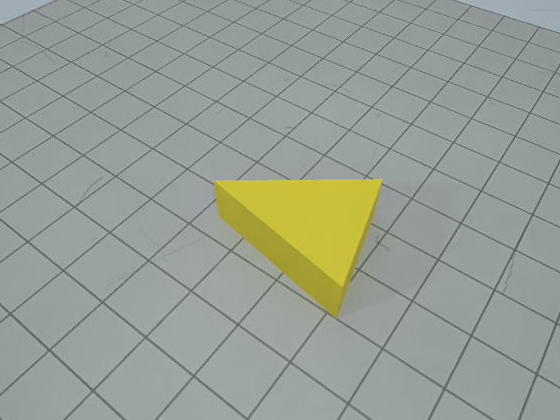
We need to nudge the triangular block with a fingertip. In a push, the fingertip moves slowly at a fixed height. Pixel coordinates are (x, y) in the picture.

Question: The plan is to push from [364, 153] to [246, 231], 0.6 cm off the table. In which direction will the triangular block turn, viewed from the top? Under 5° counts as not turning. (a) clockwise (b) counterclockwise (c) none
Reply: b
